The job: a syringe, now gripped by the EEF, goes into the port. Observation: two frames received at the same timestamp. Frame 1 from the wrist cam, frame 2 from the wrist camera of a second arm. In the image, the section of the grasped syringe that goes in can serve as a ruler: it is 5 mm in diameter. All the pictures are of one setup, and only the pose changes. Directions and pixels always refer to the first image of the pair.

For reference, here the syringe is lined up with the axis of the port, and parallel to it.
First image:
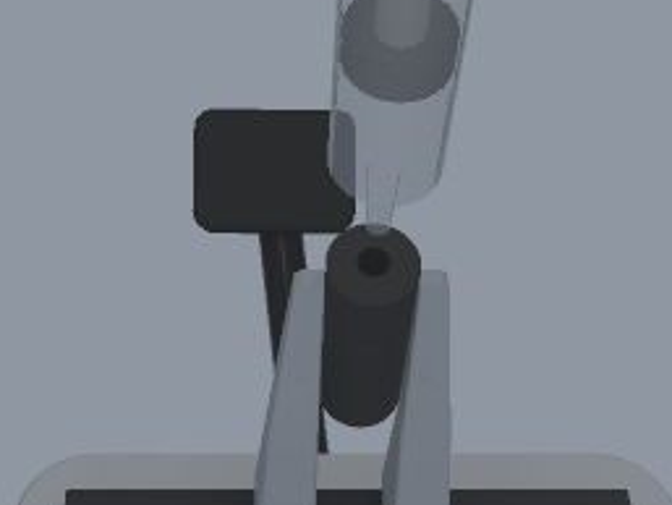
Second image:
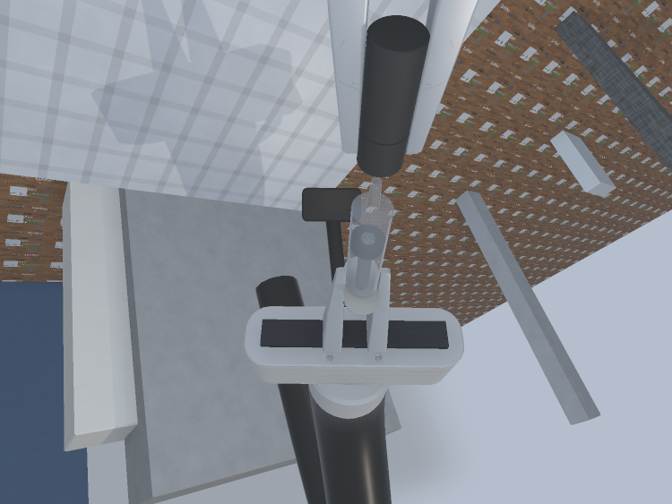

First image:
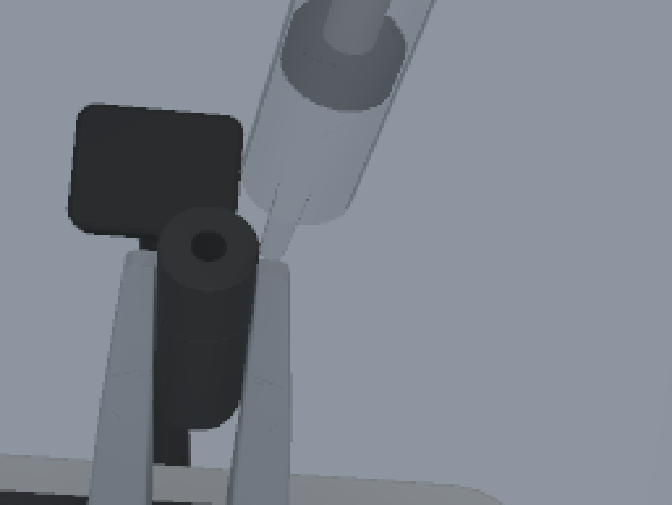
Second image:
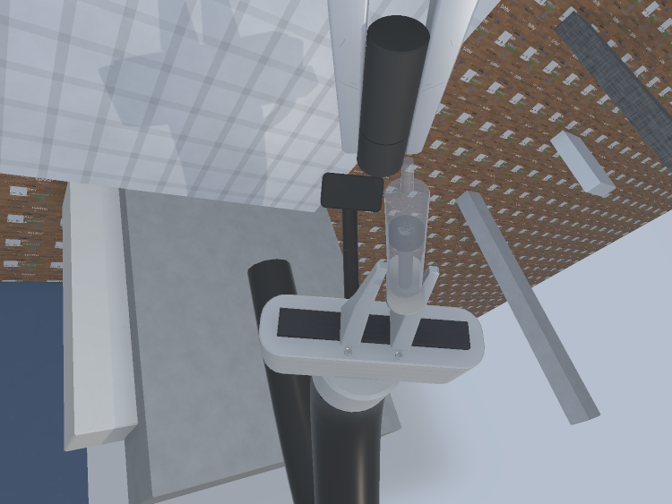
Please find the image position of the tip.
(271, 250)

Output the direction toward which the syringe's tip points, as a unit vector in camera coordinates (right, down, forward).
[-0.22, 0.65, 0.73]

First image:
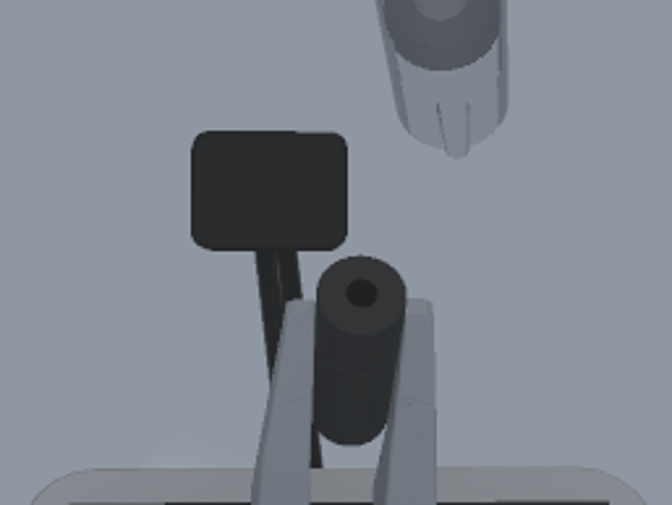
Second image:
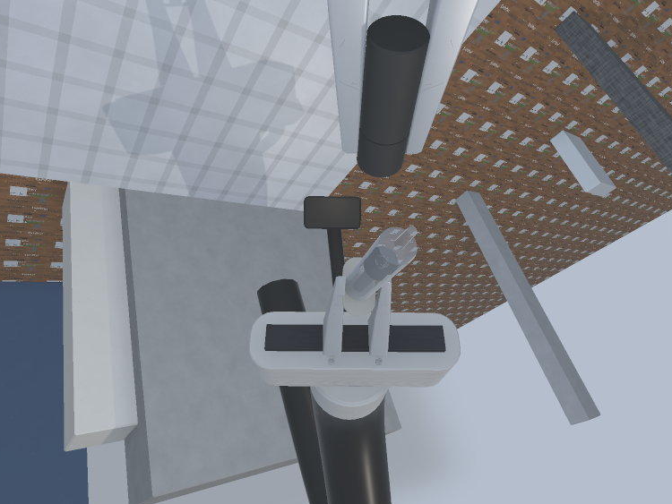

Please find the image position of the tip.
(457, 148)

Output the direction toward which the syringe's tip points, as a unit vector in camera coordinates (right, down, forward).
[0.17, 0.42, 0.89]
